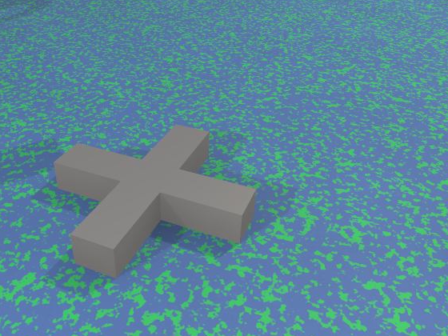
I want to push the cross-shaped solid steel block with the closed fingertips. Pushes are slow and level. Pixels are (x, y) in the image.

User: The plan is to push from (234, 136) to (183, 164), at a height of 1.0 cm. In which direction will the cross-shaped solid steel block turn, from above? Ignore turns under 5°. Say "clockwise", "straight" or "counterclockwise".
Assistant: counterclockwise
